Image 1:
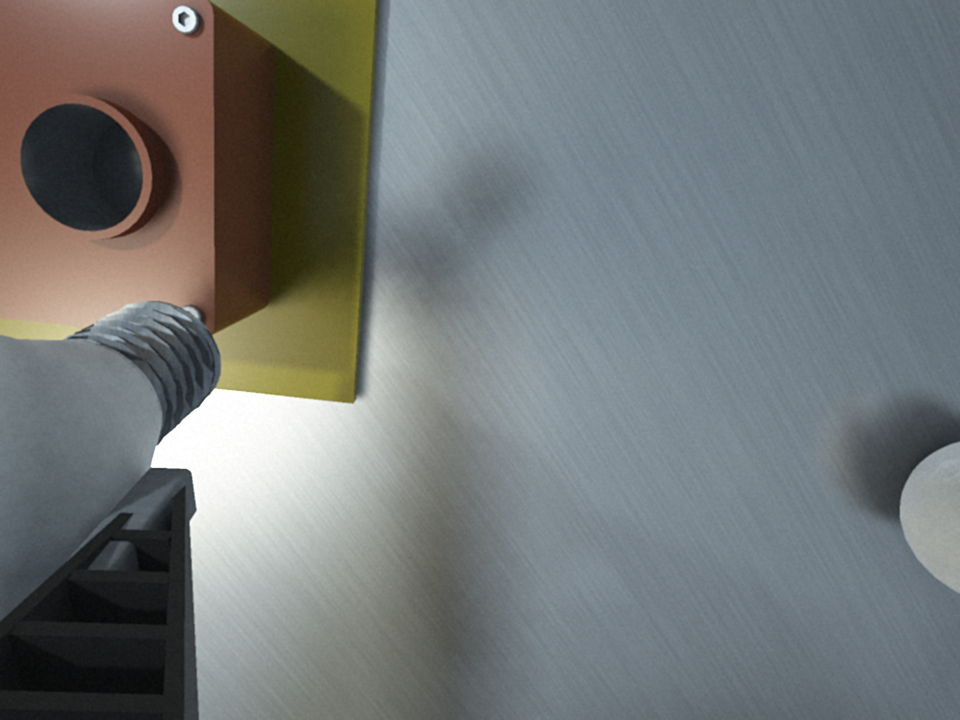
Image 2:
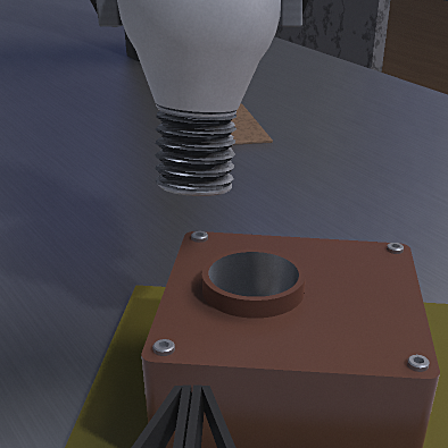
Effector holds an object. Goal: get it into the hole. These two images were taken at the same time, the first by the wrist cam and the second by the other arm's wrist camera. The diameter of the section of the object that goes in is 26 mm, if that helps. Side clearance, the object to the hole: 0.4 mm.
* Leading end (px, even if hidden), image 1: x=166, y=355
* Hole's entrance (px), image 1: x=81, y=168
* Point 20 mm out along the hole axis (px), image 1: x=15, y=165
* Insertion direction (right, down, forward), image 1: [0.02, -0.25, 0.97]
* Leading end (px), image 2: x=194, y=185
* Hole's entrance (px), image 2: x=254, y=273
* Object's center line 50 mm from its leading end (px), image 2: x=199, y=20
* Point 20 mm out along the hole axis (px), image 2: x=255, y=210
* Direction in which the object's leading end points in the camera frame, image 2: [-0.09, 0.88, 0.47]
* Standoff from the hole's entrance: 11 mm
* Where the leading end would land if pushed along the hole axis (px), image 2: x=195, y=215
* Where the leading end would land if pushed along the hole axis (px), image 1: x=189, y=343

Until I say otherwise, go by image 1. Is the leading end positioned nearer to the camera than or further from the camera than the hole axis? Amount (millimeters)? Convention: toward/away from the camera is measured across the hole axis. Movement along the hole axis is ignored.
Nearer, 12 mm

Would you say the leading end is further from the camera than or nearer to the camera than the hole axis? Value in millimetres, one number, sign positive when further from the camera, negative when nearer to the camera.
-12

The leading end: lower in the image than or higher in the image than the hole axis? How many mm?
Lower, 42 mm

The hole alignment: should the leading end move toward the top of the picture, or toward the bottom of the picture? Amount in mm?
Up, 42 mm

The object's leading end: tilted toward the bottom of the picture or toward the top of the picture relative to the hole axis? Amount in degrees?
Up, 7 degrees

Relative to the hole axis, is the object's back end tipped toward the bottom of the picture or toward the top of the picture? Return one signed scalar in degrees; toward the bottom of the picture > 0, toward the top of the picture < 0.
7

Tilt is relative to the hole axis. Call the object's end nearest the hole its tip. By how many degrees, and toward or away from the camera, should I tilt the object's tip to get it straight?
4 degrees, away from the camera.
